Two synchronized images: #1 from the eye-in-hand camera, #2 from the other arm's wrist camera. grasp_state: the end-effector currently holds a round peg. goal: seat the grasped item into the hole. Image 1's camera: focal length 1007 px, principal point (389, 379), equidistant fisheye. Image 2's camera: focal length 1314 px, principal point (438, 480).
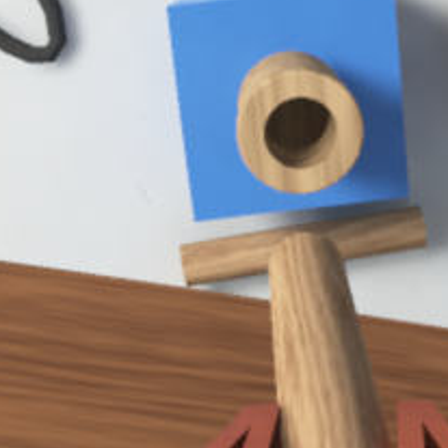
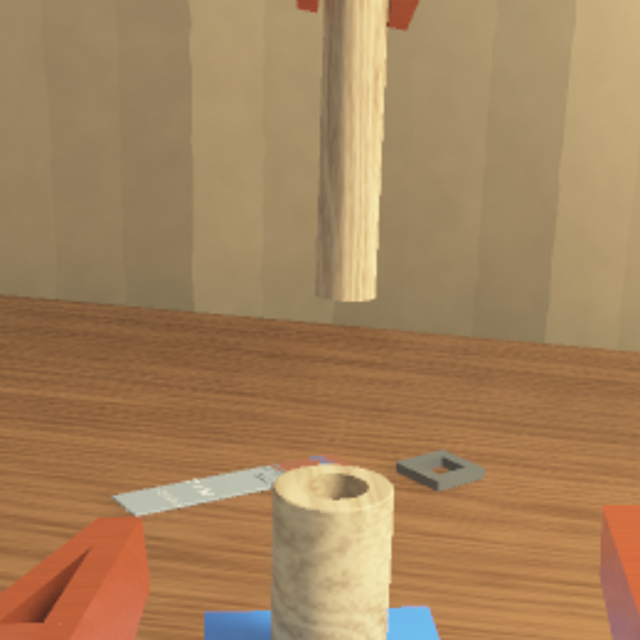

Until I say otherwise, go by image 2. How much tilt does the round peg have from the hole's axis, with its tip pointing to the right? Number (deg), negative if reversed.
0

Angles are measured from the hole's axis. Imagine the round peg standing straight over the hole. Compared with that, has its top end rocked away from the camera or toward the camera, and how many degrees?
Away from the camera, 3 degrees.

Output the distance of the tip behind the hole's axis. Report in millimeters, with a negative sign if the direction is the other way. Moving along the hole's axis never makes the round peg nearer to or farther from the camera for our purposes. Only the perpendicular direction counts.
17.8

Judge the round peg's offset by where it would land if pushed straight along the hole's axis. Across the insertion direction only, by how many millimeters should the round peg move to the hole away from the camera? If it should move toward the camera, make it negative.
-17.8 mm

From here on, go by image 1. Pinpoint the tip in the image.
(306, 267)

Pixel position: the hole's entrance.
(300, 133)

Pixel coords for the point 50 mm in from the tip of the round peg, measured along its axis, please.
(327, 396)

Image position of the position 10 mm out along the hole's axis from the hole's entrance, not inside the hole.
(303, 141)

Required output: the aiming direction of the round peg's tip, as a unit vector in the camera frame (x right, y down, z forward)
[-0.13, -0.45, 0.88]

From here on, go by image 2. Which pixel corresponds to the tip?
(345, 295)

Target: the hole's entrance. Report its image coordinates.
(333, 486)

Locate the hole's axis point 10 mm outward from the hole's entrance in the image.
(335, 444)

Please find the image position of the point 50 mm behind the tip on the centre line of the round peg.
(353, 64)

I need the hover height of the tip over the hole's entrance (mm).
39.4 mm

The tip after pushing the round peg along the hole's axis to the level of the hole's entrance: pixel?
(339, 458)

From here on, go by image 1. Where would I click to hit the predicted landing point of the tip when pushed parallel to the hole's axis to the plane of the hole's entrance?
(295, 213)
